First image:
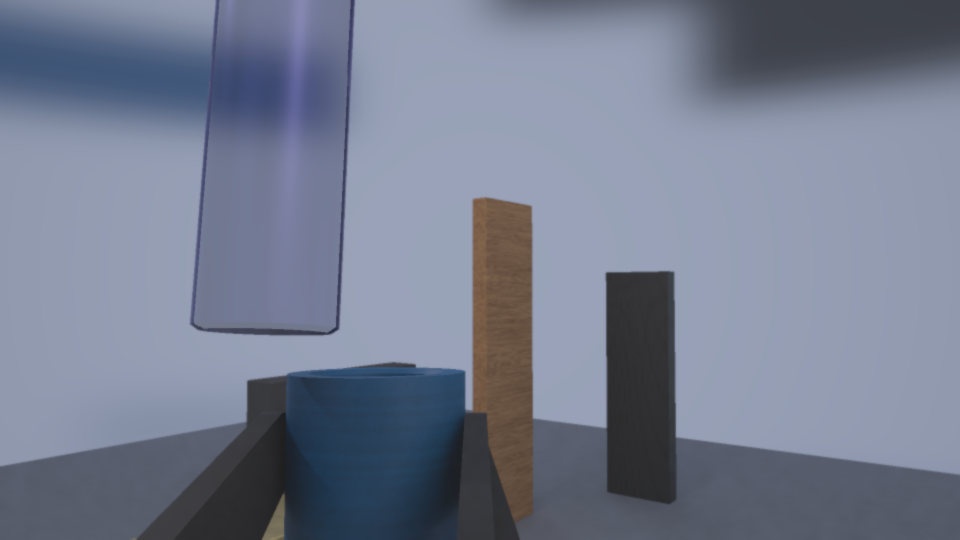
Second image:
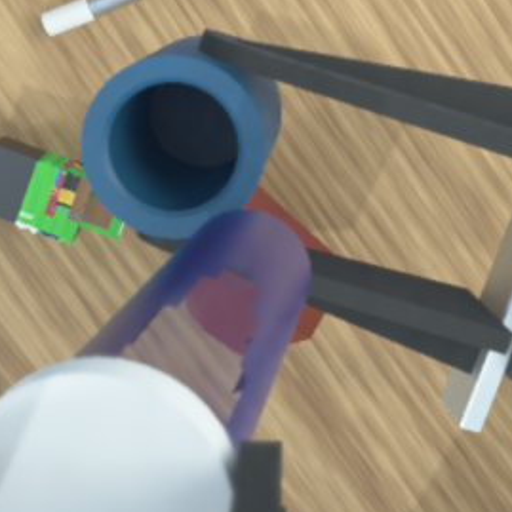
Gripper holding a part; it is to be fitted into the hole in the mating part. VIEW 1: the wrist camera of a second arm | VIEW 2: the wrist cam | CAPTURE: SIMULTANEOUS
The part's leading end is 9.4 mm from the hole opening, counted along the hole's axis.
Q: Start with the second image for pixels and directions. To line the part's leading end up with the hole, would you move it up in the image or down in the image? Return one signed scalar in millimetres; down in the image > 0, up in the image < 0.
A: -25.4
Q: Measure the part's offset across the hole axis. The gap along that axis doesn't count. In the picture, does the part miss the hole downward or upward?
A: It misses downward in the picture.
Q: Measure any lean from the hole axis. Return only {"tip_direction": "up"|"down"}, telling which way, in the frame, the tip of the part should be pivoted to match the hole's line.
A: {"tip_direction": "up"}
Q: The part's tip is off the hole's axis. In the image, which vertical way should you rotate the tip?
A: Up
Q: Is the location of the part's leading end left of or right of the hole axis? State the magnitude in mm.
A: 16.9 mm right
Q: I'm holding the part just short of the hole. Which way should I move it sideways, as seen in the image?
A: Left.
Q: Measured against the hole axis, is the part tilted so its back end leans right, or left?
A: left
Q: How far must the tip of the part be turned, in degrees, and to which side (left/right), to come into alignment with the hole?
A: 3 degrees, left
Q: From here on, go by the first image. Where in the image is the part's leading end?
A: [266, 332]
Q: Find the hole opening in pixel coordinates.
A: [377, 372]
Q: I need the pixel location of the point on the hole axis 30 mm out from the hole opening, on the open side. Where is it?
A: [378, 243]
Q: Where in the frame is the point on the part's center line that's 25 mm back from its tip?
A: [274, 208]
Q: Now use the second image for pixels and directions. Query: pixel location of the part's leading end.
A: [246, 272]
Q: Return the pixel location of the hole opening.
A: [172, 147]
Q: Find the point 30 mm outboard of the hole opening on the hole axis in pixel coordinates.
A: [150, 172]
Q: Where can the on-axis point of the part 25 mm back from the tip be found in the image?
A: [228, 300]
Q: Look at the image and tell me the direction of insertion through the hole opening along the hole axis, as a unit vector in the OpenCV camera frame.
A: [0.05, -0.15, 0.99]
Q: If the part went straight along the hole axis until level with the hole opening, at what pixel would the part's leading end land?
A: [249, 262]
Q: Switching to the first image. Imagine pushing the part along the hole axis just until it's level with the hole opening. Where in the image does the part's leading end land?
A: [265, 380]
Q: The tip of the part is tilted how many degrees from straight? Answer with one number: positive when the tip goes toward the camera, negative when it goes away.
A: +3°
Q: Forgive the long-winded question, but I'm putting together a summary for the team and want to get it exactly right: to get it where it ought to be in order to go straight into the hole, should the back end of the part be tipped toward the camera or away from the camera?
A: Toward
